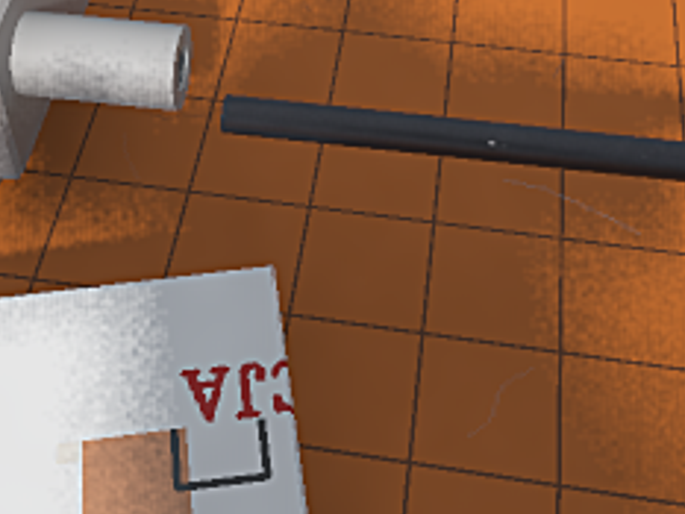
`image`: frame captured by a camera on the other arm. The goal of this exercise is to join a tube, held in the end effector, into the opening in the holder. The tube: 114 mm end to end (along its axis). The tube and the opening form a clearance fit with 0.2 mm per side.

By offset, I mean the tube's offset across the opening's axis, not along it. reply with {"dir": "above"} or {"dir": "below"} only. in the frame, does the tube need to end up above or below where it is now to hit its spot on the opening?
{"dir": "above"}
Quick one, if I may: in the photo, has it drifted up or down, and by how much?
Down, 6.4 mm
